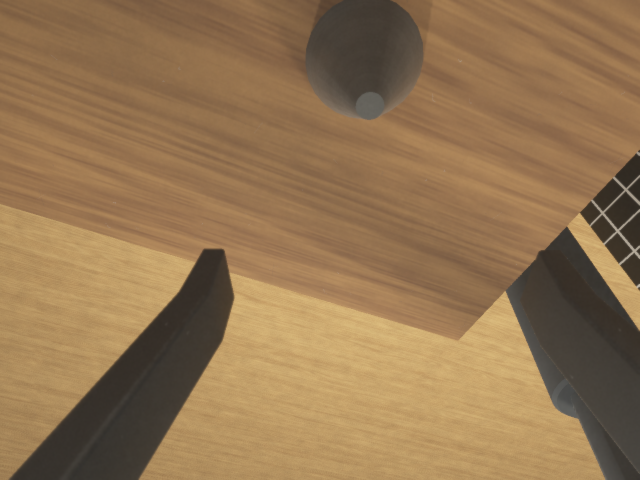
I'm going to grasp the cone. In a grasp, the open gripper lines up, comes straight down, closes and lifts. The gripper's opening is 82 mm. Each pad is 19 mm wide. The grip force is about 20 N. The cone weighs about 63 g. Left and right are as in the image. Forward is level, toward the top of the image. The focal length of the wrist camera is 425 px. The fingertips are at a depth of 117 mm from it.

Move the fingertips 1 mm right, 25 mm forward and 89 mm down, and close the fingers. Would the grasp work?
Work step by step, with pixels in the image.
Open fingertips: (269, 80) and (473, 77)
Their height above the table: 52 mm
Way in: clear.
The fingers overlap it by 8 mm from their tips.
Width at the pads: 17 mm
Once gripped, the pads press on it about 20° from head-on.
Weight: about 63 g
Center of mass: (365, 73), 4 mm horizontally from the middle of where it's gripped
The pads can hold that.
Answer: Yes.
